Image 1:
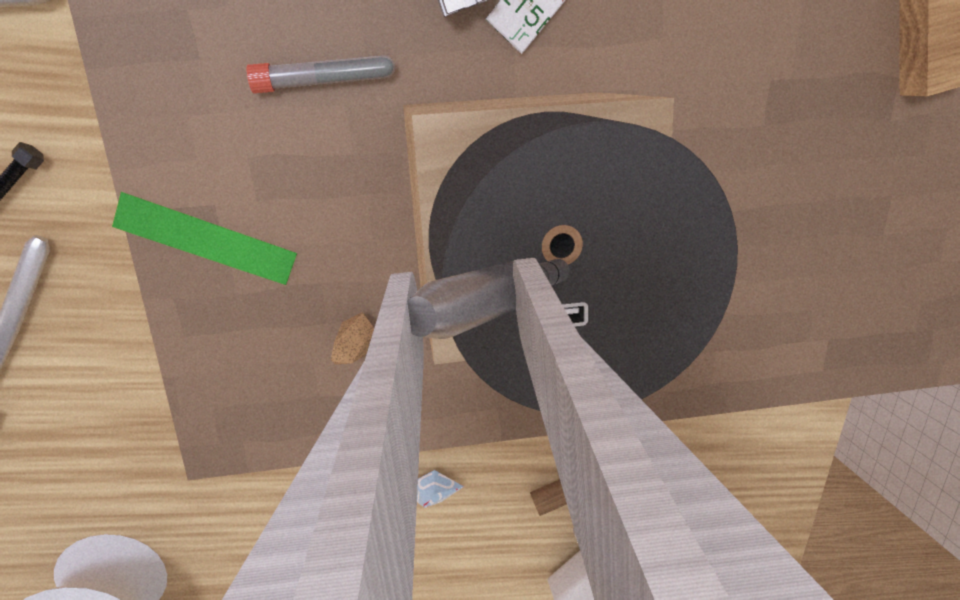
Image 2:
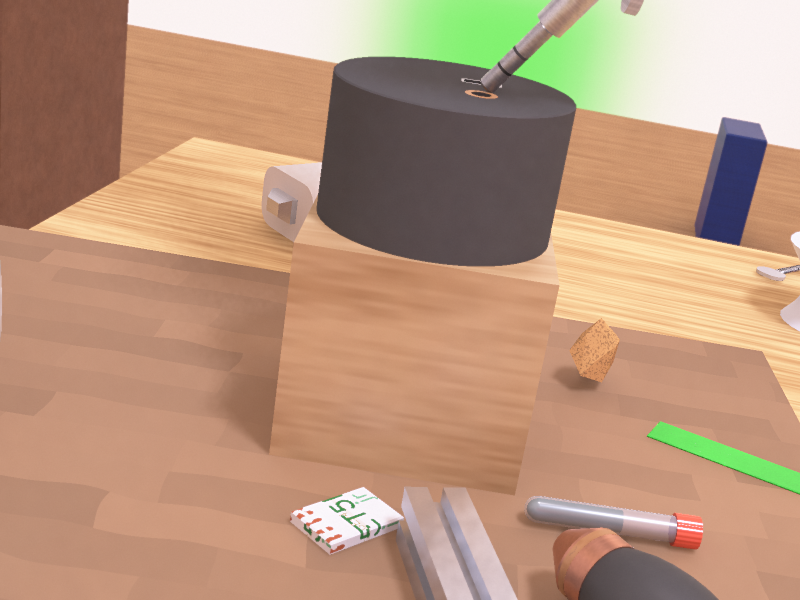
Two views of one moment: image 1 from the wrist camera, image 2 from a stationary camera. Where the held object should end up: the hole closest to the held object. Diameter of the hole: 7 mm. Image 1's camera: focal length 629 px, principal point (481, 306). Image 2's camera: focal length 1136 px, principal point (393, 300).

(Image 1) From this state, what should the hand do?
Tilt the held object's tail end 35° right and 9° down in the image, pivoting on its tip. Move the held object 0.9 mm right and 6.4 mm up in the image. Then push it straight in.
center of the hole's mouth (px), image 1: (562, 245)
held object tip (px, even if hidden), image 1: (559, 270)
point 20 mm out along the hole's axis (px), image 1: (584, 266)
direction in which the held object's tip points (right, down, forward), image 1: [0.44, -0.16, 0.88]
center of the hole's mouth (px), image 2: (481, 94)
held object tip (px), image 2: (485, 87)
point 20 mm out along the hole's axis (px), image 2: (491, 34)
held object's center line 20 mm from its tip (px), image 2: (527, 46)
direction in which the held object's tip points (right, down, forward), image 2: [-0.65, 0.58, 0.48]
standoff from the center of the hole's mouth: 1.4 mm
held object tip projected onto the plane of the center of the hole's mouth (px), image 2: (485, 91)
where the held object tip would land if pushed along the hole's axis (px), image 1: (558, 268)

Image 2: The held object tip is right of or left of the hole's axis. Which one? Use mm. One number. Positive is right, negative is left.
+1.1

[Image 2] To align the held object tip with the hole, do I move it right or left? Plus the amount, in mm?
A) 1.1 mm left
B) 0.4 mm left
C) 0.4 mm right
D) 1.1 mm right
A
